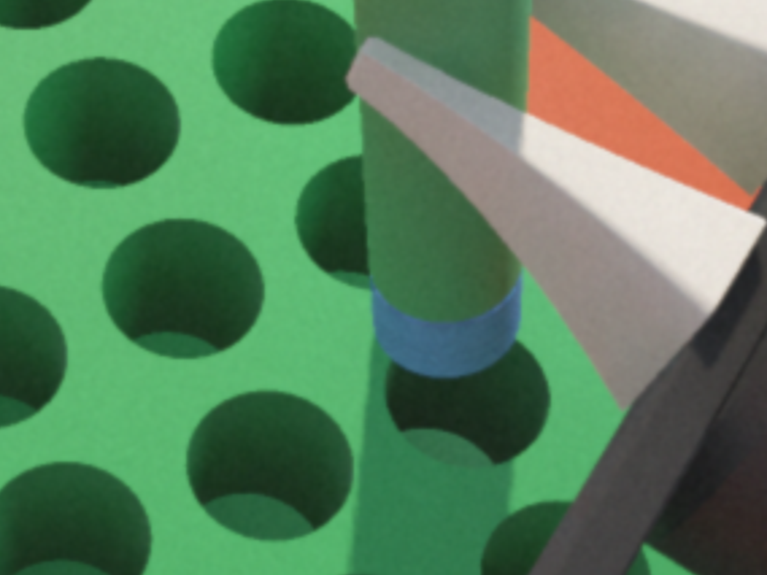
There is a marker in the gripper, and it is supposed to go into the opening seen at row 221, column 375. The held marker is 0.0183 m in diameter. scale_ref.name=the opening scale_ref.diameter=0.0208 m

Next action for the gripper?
Tilt the marker's upper end 11 degrees to the right and 2 degrees nearer to the camera, pivoting on its leading end. Shift the marker 12.1 mm to the left and 13.5 mm further from the camera. Then push it straight in.
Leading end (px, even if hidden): [446, 320]
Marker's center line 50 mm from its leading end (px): [442, 53]
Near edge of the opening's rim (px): [355, 287]
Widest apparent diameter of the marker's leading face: 132 px
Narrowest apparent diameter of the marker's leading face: 107 px
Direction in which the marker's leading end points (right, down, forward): [0.15, 0.49, 0.86]
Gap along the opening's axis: 3.5 mm
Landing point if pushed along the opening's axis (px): [441, 333]
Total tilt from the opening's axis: 11 degrees
